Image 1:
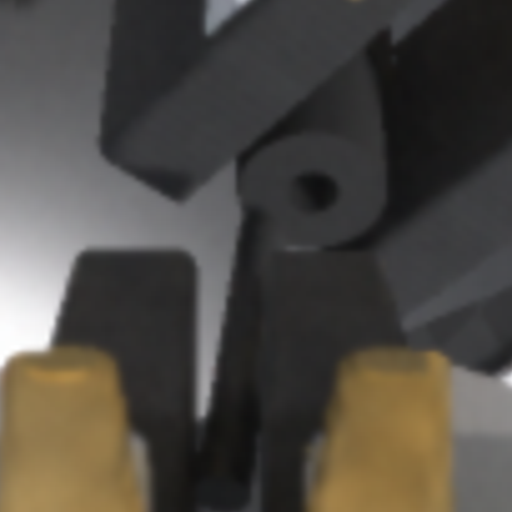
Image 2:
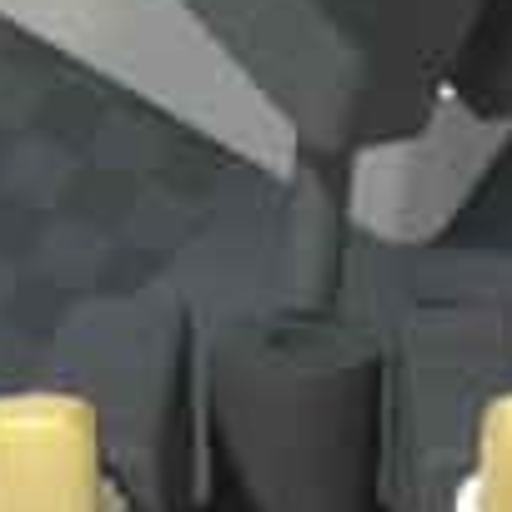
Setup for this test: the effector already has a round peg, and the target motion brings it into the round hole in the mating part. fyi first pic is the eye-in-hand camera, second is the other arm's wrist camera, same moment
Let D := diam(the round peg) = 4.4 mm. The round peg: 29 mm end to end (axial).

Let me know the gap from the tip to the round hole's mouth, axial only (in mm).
1

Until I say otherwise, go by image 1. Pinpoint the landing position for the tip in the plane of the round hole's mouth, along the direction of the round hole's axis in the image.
[264, 222]

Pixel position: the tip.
[264, 229]

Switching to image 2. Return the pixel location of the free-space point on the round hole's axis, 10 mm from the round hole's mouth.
[296, 205]

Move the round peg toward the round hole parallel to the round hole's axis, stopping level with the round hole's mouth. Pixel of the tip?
[308, 314]

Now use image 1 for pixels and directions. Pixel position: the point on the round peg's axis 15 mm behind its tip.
[244, 356]

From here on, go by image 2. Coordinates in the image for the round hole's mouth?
[295, 340]

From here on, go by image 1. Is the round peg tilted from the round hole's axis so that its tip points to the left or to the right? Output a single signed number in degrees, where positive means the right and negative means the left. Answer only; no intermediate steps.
+7

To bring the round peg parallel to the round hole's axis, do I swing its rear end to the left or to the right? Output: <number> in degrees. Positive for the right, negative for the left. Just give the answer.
+7

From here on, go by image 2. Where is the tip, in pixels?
[308, 302]

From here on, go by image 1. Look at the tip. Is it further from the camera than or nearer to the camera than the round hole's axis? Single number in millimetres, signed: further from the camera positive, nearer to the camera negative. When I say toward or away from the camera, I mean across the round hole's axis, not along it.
+3

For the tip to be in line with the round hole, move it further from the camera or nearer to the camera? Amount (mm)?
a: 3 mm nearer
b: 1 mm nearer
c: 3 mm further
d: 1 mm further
a

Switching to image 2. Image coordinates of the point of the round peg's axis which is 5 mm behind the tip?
[316, 236]

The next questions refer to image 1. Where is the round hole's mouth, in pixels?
[312, 192]
